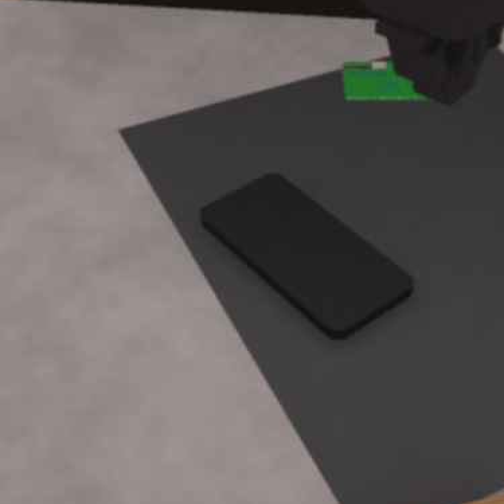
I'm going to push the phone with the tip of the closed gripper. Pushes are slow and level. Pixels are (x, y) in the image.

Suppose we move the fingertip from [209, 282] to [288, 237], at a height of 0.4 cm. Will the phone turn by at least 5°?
Yes.
